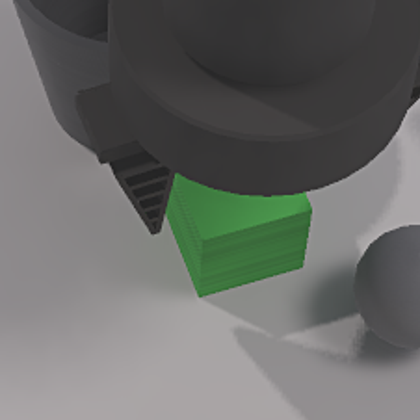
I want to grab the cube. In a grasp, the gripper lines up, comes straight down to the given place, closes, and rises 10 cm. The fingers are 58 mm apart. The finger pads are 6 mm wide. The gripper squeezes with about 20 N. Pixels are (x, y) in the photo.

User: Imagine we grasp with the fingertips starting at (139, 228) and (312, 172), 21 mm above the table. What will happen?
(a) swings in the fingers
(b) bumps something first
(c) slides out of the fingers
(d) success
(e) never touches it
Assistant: d
